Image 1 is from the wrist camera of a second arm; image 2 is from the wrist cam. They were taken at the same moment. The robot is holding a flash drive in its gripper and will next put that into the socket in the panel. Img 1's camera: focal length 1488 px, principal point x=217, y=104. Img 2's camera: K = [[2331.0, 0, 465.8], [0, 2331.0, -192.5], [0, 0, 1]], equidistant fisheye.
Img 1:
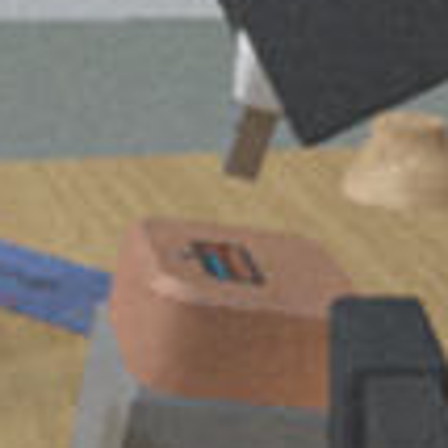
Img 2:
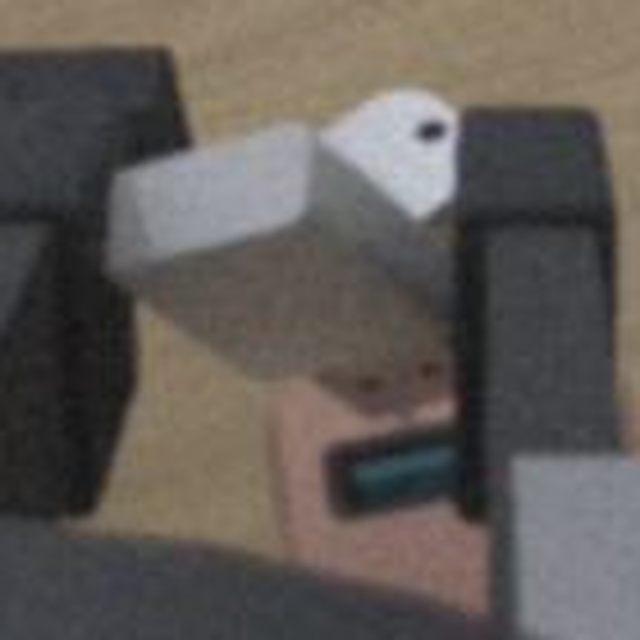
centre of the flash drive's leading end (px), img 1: x=240, y=152
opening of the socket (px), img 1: x=226, y=261
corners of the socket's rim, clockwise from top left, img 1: x=196, y=242, x=235, y=247, x=257, y=281, x=216, y=276
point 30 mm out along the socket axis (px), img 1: x=273, y=30
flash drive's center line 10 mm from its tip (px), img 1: x=262, y=87
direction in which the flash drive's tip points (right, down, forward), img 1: [-0.26, 0.81, 0.53]
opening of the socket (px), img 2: x=415, y=466
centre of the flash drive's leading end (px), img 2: x=435, y=378
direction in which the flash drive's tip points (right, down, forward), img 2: [0.47, 0.55, 0.70]
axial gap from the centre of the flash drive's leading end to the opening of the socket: 13.5 mm
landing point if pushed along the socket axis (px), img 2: x=456, y=458
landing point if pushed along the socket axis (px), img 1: x=220, y=252
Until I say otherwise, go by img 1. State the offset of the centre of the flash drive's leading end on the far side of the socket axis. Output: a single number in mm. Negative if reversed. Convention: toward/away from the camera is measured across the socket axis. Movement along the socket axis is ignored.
3.3
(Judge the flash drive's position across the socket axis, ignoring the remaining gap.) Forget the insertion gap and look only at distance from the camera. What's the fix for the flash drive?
Move it toward the camera.
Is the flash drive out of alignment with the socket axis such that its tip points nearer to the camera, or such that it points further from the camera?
further
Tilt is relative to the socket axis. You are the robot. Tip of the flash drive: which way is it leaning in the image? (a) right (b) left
b
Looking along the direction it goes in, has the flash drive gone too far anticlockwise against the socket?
No
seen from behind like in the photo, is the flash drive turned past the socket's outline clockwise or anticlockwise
clockwise
